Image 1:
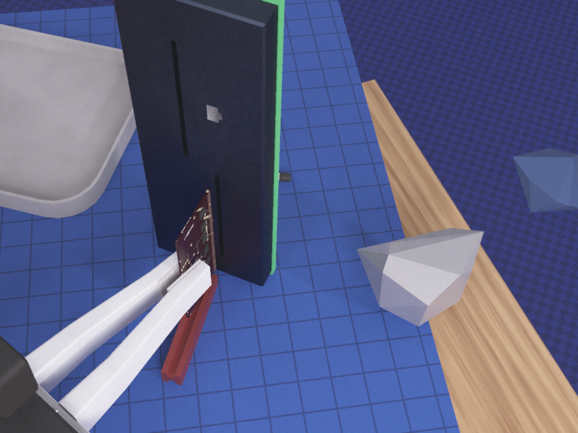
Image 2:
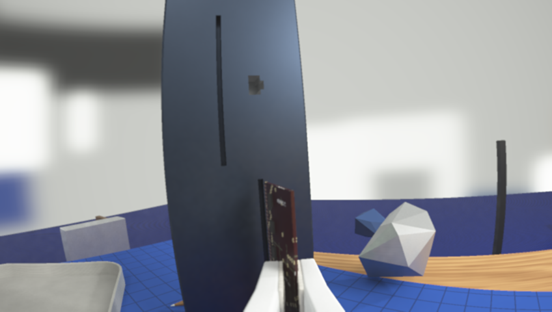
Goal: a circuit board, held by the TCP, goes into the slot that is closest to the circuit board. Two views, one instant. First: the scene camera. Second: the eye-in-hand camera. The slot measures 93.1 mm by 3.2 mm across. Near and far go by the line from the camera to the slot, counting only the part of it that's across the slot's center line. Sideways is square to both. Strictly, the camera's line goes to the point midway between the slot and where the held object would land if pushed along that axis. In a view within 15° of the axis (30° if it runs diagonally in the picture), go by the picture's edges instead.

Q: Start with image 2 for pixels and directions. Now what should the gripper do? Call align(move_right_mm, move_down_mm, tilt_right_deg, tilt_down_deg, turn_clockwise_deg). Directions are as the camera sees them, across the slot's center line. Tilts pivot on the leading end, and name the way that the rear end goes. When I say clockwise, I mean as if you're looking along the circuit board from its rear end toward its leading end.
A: align(-0.1, 0.1, 0, 0, 0)
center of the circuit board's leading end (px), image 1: [212, 231]
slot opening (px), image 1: [219, 218]
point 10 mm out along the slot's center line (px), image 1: [213, 229]
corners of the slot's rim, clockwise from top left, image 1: [214, 175], [219, 176], [224, 256], [220, 255]
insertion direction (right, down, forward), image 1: [0.39, -0.74, 0.55]
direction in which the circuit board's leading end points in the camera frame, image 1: [0.39, -0.74, 0.55]
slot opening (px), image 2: [266, 254]
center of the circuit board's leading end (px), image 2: [271, 260]
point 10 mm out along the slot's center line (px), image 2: [270, 259]
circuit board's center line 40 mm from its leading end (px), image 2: [295, 290]
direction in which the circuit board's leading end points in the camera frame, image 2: [-0.28, 0.01, 0.96]
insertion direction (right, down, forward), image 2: [-0.28, 0.01, 0.96]
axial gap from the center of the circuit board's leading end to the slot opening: 11.3 mm
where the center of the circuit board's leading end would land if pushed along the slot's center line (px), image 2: [266, 254]
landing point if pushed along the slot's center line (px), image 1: [219, 218]

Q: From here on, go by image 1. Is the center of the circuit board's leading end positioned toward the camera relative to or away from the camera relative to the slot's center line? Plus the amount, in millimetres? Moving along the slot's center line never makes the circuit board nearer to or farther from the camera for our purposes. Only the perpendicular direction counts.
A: toward, 0.2 mm

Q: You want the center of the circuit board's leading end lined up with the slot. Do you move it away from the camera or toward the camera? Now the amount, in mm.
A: away, 0.2 mm

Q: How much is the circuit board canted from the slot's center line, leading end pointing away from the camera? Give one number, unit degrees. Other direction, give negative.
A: -0.1
